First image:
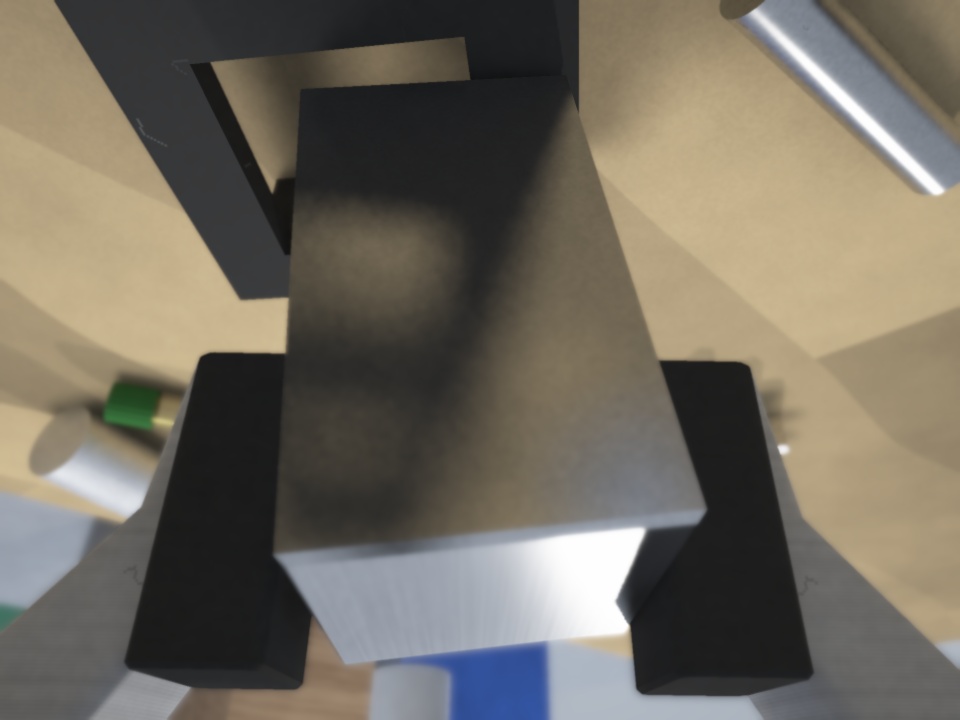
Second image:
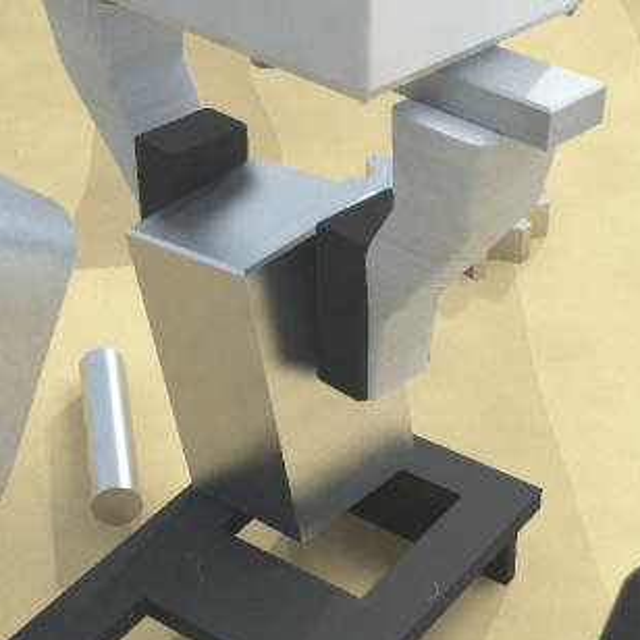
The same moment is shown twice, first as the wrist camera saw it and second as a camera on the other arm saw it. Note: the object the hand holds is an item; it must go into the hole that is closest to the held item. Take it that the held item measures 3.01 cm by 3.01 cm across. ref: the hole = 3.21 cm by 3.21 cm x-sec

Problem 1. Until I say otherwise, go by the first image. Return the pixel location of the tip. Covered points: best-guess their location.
[439, 182]
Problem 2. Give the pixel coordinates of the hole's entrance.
[360, 163]
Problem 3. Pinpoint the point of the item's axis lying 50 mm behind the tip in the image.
[483, 550]
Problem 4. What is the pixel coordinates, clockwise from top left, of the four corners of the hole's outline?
[189, 64], [464, 36], [493, 241], [284, 255]
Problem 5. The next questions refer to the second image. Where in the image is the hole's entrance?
[341, 511]
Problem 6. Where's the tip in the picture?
[303, 475]
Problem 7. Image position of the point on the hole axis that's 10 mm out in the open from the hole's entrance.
[339, 471]
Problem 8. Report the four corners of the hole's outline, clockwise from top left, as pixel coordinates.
[219, 527], [324, 434], [462, 495], [360, 598]
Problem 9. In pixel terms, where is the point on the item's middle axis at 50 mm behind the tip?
[254, 236]
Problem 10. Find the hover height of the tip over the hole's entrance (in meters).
0.0023 m
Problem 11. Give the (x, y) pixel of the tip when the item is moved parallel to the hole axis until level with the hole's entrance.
[304, 484]
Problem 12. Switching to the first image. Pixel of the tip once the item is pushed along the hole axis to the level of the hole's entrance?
[440, 170]
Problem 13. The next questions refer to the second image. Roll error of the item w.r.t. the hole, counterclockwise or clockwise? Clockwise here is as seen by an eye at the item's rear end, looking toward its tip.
Clockwise
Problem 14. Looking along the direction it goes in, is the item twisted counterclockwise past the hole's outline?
No.
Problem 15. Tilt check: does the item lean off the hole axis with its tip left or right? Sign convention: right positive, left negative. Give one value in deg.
+6.0
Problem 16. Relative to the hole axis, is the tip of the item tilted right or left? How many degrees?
Right, 6.0 degrees
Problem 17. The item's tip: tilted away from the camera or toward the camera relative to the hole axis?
Toward
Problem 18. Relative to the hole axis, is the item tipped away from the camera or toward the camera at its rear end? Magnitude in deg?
Away, 5.0 degrees
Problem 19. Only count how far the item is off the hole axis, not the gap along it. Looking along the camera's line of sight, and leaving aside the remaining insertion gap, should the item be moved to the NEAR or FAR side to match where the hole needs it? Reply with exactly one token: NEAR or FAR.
NEAR
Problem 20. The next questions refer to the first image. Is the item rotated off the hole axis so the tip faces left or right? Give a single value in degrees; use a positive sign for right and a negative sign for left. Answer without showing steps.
-7.5
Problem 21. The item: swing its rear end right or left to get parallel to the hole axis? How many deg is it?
Left, 7.5 degrees
